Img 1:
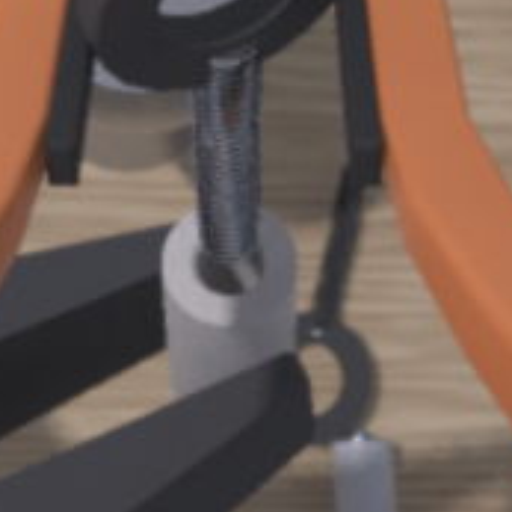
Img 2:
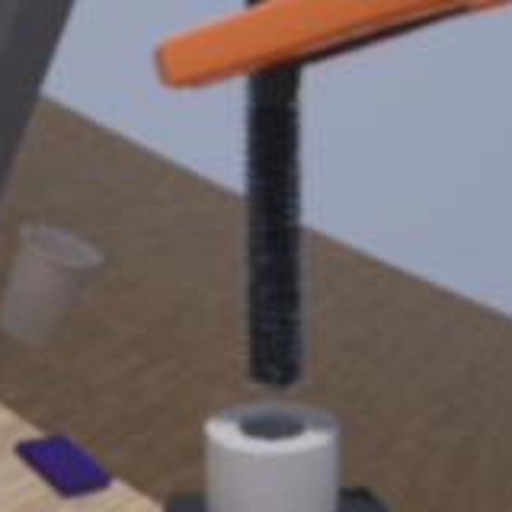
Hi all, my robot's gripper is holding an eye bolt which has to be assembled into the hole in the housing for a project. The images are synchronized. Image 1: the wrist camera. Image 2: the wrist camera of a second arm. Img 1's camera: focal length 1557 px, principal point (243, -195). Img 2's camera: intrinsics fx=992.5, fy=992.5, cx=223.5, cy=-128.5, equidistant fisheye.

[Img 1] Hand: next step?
It's lined up and straight, so guide it straight in.

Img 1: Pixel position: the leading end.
(228, 234)

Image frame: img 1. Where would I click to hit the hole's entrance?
(230, 261)

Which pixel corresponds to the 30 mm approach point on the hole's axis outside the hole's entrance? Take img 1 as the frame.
(228, 82)

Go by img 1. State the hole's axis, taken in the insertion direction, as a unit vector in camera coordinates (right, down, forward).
[0.00, 0.70, 0.71]

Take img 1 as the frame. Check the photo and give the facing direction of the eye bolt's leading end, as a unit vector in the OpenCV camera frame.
[0.00, 0.70, 0.71]

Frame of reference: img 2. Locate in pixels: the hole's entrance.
(272, 425)

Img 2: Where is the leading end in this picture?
(272, 380)

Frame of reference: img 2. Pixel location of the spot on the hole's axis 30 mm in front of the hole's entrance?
(273, 138)

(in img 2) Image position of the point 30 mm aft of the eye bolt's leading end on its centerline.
(272, 85)

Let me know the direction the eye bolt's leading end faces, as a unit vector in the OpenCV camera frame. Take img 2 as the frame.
[0.01, 0.99, -0.13]

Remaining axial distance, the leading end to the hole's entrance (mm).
5.1 mm

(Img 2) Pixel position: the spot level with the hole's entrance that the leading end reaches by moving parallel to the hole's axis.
(272, 426)

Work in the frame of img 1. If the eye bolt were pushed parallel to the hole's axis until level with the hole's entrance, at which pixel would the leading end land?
(229, 261)
